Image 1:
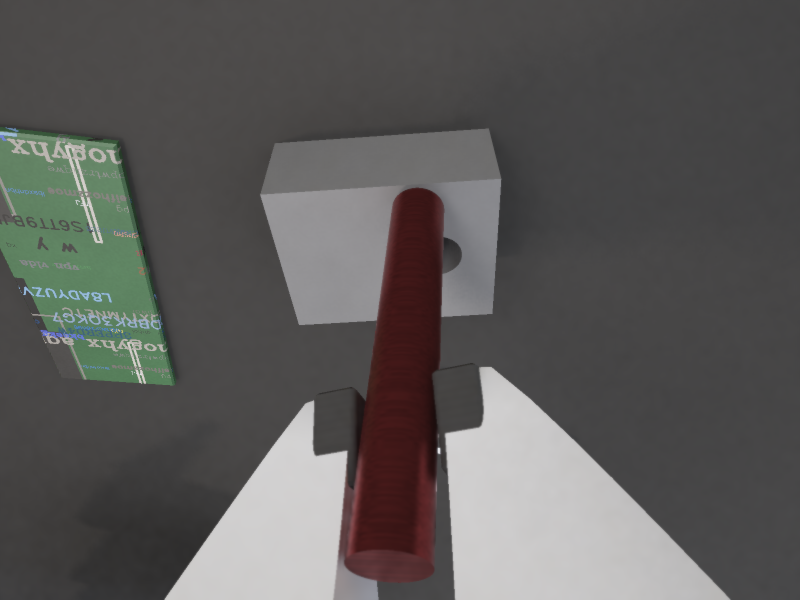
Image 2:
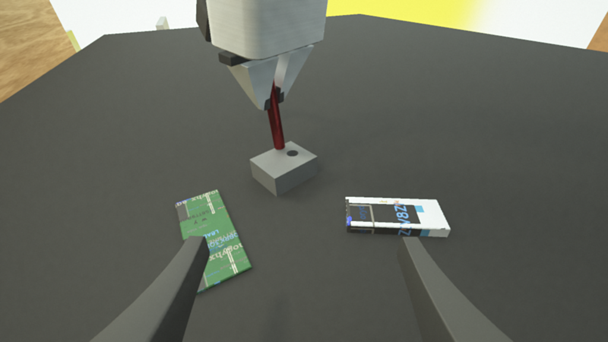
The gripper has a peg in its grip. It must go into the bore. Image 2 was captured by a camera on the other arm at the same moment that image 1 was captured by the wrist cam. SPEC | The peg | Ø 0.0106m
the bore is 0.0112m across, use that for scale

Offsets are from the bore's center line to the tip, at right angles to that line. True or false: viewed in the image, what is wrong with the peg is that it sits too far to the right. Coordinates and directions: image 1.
False
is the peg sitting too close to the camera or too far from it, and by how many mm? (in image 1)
too close to the camera, 15 mm
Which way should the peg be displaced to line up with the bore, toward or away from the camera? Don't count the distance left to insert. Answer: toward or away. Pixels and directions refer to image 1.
away
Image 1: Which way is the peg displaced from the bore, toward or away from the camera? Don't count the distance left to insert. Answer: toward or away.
toward
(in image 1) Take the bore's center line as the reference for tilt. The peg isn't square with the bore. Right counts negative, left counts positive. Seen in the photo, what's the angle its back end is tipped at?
5°
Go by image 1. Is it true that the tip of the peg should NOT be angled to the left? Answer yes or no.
no
